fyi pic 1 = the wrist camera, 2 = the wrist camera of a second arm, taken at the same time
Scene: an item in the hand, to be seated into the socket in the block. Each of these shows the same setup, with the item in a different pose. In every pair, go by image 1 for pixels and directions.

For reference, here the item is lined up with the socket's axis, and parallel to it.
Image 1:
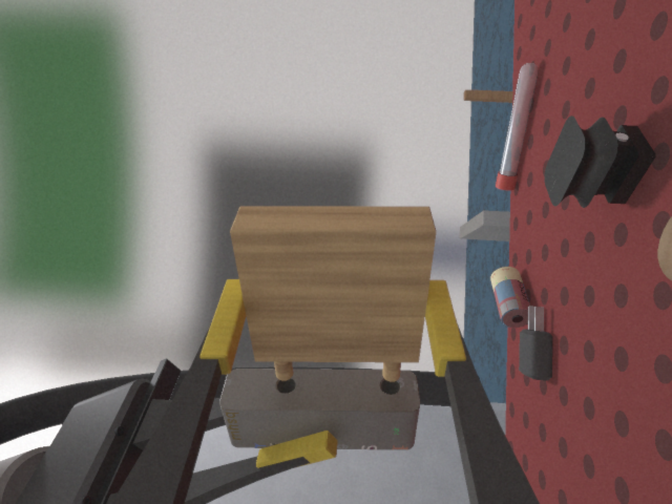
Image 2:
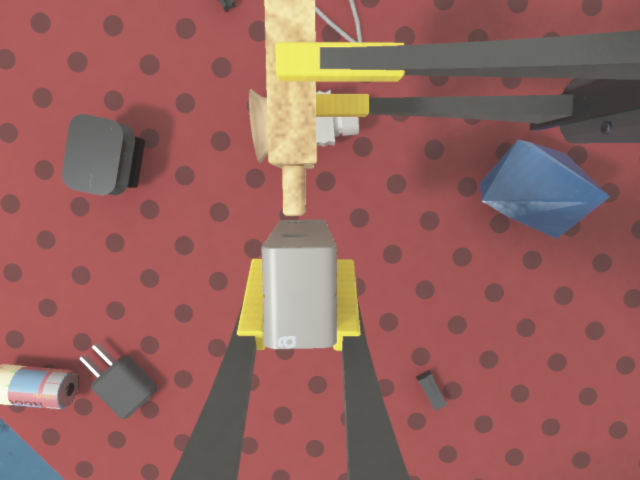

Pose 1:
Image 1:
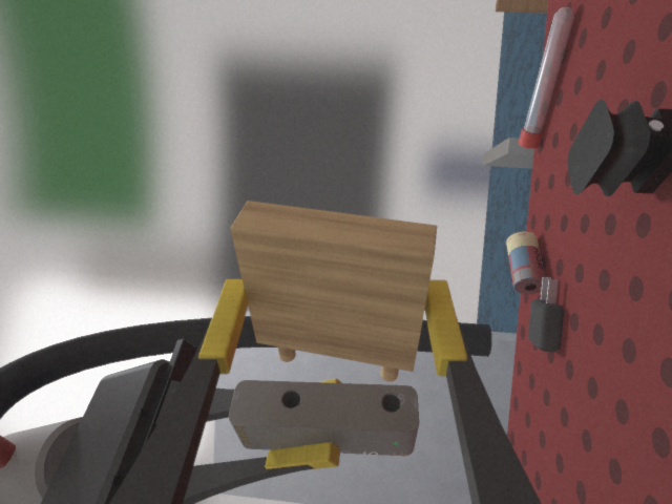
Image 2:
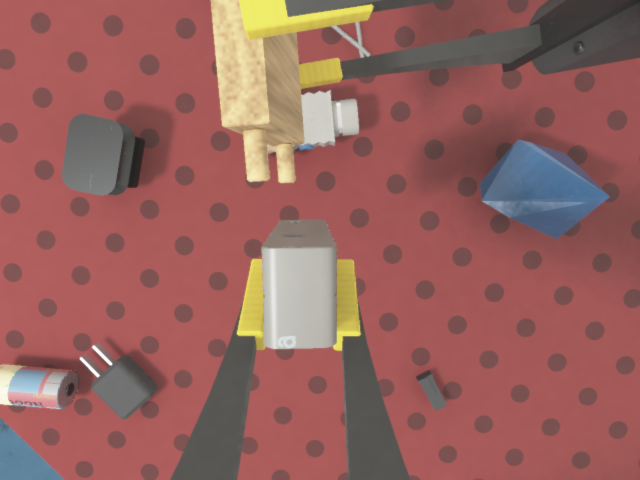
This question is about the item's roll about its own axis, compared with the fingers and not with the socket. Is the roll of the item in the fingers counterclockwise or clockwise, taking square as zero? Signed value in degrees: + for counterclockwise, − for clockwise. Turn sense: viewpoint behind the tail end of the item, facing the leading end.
-11
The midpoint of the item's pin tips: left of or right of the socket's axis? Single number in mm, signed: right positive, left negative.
-0.1
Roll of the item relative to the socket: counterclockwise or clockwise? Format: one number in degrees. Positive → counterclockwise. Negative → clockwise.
-9
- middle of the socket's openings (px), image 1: (341, 400)
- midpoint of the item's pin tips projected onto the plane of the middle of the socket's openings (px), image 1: (339, 384)
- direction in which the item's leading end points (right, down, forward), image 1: [0.01, 0.73, 0.68]
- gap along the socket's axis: 15.7 mm
